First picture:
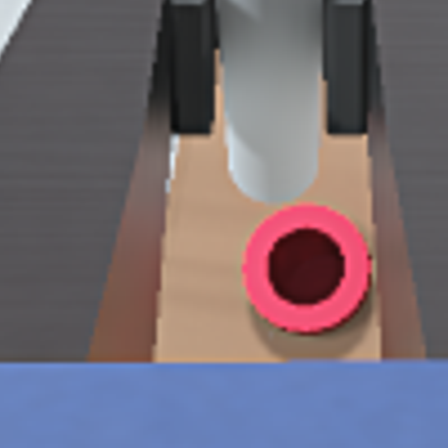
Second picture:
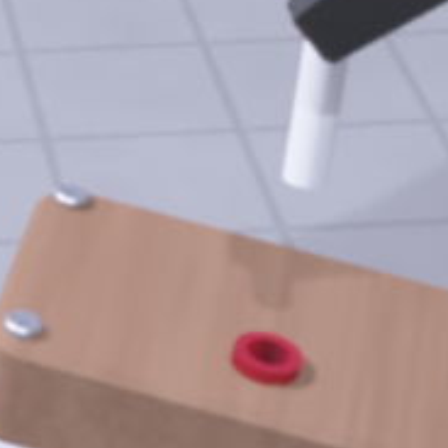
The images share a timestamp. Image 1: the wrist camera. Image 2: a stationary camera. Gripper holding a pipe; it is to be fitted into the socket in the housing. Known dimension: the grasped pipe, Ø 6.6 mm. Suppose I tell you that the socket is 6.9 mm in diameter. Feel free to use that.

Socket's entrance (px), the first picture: [305, 266]
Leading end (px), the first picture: [273, 160]
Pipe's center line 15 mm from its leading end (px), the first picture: [271, 88]
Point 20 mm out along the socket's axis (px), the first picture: [269, 218]
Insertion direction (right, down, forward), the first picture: [0.15, 0.32, 0.94]
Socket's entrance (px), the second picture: [268, 352]
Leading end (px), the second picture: [305, 179]
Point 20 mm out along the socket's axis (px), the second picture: [301, 247]
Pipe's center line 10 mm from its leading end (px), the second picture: [315, 117]
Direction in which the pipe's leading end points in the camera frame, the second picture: [-0.05, 0.90, 0.44]
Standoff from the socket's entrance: 30.6 mm
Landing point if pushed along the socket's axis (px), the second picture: [255, 342]
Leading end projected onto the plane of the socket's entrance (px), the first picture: [327, 242]
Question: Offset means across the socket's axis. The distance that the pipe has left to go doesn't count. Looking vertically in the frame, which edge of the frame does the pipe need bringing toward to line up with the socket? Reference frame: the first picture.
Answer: The bottom edge
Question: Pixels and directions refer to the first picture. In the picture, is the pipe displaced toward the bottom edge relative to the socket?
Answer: No
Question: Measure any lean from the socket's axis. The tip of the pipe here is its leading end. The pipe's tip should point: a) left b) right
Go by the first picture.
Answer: b
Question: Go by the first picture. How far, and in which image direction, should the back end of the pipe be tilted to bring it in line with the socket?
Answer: 8° to the left
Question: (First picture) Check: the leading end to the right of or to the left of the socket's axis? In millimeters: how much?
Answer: 1.9 mm right
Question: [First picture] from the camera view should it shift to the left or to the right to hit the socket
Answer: to the left
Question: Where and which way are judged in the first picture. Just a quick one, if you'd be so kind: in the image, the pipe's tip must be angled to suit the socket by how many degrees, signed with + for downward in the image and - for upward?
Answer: -5°
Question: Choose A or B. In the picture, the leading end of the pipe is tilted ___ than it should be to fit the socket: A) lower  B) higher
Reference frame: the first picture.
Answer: A
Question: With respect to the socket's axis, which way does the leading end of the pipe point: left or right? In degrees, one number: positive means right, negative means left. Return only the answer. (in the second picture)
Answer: 7
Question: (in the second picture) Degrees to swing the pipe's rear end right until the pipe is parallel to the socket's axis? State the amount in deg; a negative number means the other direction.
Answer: 7
